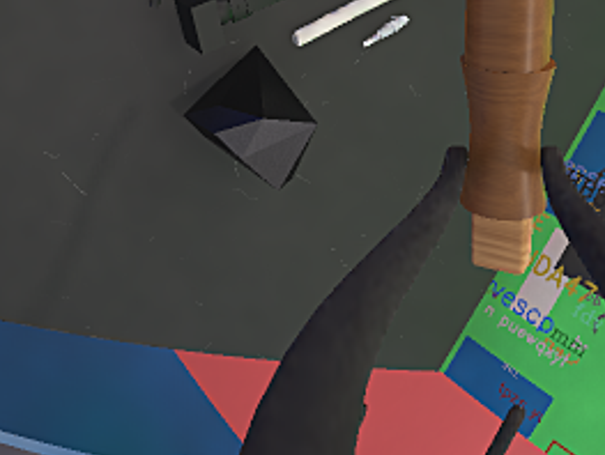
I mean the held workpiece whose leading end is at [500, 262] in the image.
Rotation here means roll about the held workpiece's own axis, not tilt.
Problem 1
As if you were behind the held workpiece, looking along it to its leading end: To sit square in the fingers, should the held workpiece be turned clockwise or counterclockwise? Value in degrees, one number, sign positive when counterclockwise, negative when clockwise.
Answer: 20

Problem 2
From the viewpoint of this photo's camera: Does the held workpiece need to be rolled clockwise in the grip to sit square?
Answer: No

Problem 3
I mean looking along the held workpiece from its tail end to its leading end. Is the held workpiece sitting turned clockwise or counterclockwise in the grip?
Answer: Clockwise
